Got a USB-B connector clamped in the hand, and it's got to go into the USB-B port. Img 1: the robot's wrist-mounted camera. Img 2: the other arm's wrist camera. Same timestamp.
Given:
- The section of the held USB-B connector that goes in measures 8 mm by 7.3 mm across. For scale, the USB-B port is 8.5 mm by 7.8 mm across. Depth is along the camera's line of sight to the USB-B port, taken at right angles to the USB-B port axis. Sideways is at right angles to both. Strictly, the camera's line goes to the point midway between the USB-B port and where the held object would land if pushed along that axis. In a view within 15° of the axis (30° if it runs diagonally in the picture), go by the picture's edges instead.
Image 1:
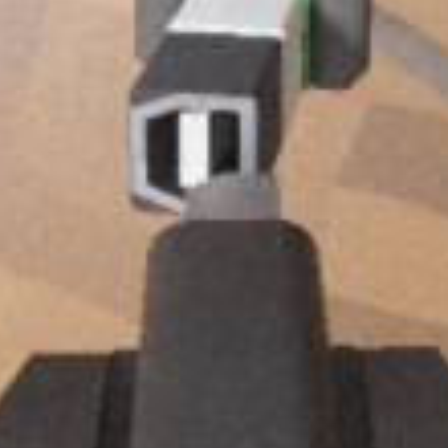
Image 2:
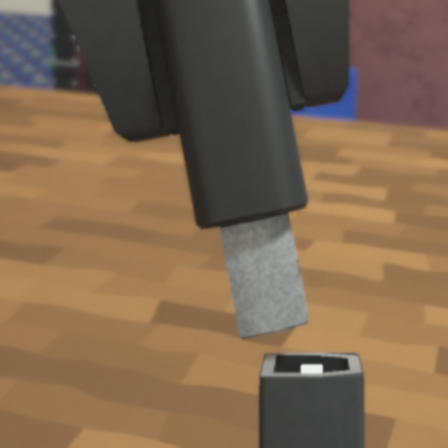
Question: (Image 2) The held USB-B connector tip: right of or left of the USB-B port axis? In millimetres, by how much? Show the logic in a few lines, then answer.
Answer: Tip at (275, 325), USB-B port at (311, 364)
Gap along the axis ≈ 3.3 mm
Pushed straight in, it lands at (275, 356)
Its miss has a component of 36.0 px left
Scale that way ≈ 9.39 px/mm
Offset = 36.0 / 9.39 = 3.8 mm
So: left, 3.8 mm
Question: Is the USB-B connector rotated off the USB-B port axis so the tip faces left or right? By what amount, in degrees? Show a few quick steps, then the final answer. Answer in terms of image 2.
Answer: Tip at (275, 325)
30 mm back along its center line: (224, 58)
If it were straight, that would be at (277, 53)
The difference has a component of 52.3 px left
At about 8.85 px/mm, that's 52.3 / 8.85 = 5.9 mm
Its rear end leans asin(5.9 / 30) = 11° that way, so its tip points right
So: right, 11°
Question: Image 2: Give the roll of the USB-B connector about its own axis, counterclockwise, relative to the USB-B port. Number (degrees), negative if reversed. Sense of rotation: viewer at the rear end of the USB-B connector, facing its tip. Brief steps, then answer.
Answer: Across its tip, its midline runs from (243, 332) to (308, 318)
Matched to the USB-B port, that would run from (243, 332) to (308, 319)
So it's rolled about 0°
So: 0
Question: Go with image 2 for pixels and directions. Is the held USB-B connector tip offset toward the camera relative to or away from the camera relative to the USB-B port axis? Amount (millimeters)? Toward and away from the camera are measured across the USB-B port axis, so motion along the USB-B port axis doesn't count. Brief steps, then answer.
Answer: Image 2: tip at (275, 325), USB-B port at (311, 364)
Image 1: tip at (232, 217), USB-B port at (192, 155)
Let g be the gap along the axis, d the offset away from image 2's camera, and s the offset to the right in image 2
s ≈ -3.8 mm
In image 2 it looks 4.0 mm out along the axis: 0.98 g + 0.21 d = 4.0
In image 1 it looks 3.0 mm out along the axis: 0.48 g + 0.79 d + 0.38 s = 3.0
Solving: g = 3.3 mm, d = 3.6 mm
So: away, 3.6 mm
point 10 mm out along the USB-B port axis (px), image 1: (163, 213)
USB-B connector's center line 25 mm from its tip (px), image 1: (235, 398)
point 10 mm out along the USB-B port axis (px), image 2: (311, 266)
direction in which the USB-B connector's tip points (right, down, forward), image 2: [0.20, 0.97, -0.11]
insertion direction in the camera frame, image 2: [0.00, 0.99, -0.12]
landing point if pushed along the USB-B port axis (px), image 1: (240, 199)
